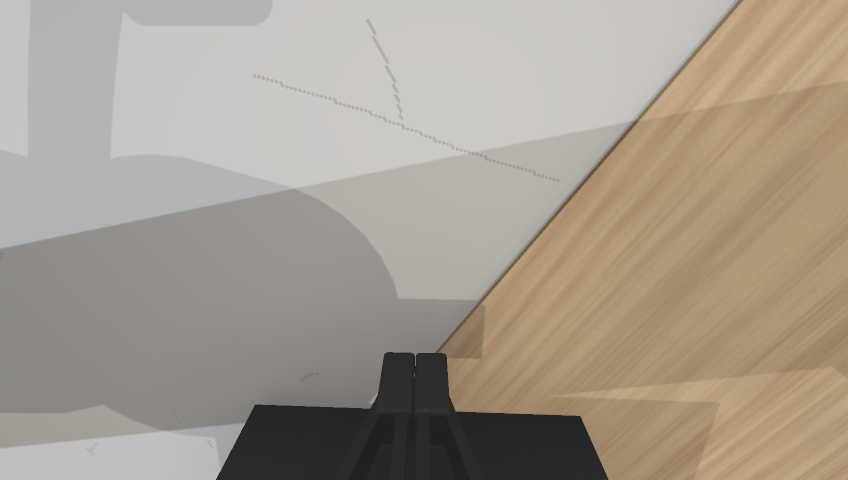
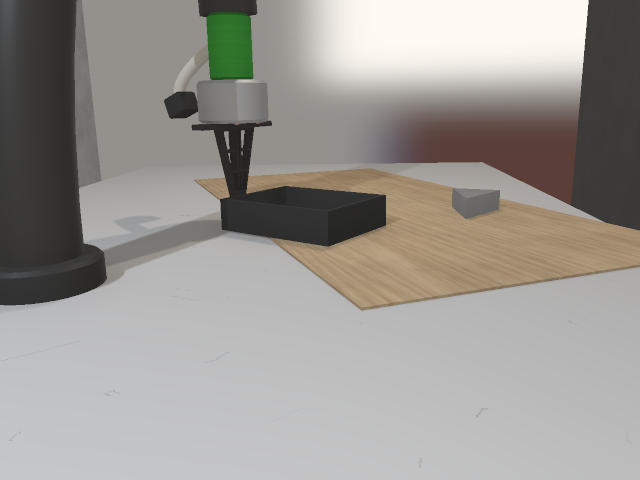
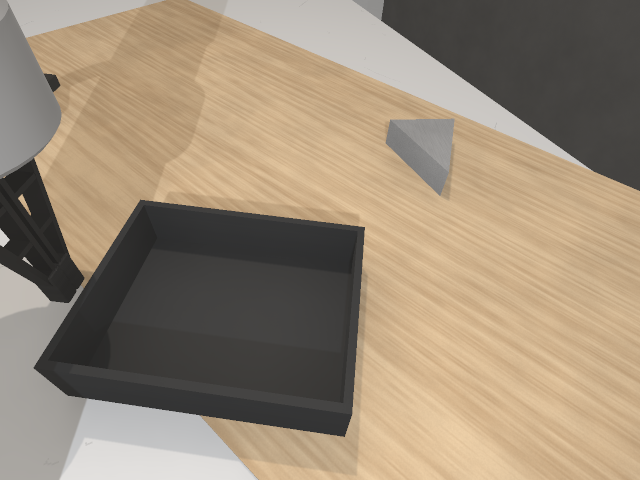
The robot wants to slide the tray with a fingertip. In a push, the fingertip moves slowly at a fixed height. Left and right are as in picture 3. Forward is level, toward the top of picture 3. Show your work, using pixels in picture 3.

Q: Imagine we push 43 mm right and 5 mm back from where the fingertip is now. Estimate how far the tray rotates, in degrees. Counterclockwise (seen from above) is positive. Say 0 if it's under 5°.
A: Center of mass: (231, 309)
Path: (68, 289) to (145, 298)
The line of the push goes through the center of mass.
That leaves almost no lever to turn it.
Answer: 0
